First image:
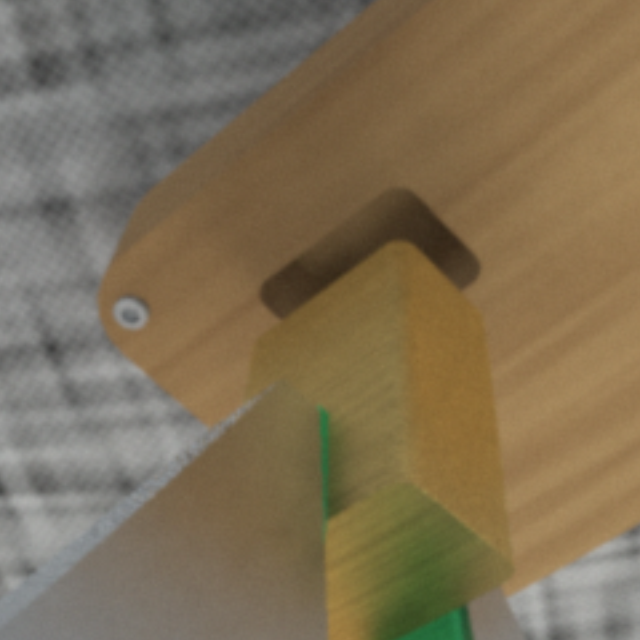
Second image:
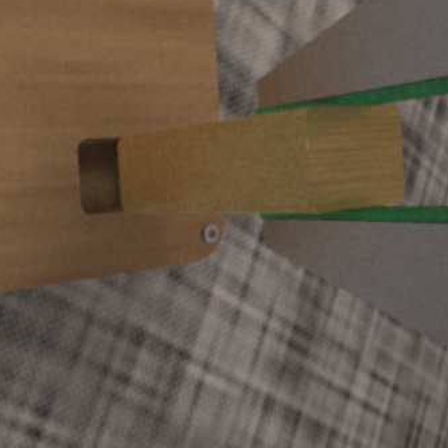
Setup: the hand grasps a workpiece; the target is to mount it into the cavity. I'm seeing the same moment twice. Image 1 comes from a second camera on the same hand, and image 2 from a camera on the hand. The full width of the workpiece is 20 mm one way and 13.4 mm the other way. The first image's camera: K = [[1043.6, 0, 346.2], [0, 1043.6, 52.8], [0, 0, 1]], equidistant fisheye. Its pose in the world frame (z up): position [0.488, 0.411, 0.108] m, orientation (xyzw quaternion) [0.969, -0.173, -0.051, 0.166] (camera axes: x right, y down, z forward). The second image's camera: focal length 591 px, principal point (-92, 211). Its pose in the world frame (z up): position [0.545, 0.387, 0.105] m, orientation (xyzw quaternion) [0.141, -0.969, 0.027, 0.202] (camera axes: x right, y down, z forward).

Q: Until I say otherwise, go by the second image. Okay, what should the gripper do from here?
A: It's lined up and straight, so push it straight in.
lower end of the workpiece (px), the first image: (367, 336)
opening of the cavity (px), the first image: (369, 282)
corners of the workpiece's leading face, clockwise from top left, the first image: (245, 346), (401, 232), (492, 323), (337, 426)
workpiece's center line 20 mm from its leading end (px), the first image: (362, 478)
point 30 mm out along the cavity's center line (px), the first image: (360, 478)
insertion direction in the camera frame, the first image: [0.04, -0.34, 0.94]
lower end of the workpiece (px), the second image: (162, 171)
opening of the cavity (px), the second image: (122, 174)
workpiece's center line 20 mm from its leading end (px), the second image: (270, 163)
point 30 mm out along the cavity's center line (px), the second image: (270, 163)
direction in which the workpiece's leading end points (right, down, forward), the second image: [-0.40, 0.00, 0.92]
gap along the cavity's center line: 0.0101 m
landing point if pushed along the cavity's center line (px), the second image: (121, 174)
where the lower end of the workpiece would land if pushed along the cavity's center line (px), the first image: (369, 281)
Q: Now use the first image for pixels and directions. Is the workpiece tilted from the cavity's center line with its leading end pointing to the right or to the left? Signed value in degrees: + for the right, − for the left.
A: -0.2
